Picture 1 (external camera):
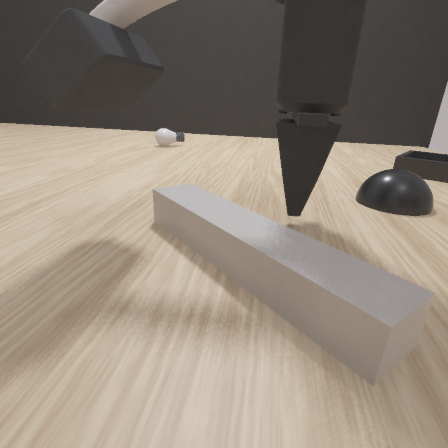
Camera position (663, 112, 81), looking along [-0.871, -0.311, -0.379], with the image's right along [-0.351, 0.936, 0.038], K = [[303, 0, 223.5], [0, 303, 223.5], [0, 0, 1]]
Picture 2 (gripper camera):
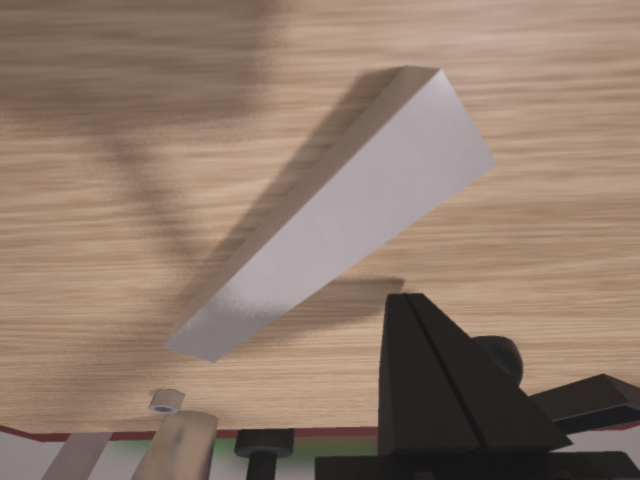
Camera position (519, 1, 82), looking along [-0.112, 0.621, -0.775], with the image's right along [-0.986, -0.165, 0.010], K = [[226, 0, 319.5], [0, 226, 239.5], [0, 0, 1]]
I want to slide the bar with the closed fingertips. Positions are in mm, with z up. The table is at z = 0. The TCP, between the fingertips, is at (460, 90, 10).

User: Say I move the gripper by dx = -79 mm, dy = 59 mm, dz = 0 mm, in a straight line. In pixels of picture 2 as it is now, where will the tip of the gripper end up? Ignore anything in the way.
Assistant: (474, 357)

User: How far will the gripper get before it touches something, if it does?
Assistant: About 85 mm

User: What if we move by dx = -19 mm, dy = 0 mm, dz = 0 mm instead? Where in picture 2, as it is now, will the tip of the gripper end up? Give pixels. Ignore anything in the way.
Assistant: (437, 300)

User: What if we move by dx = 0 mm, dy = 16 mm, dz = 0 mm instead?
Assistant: (391, 314)
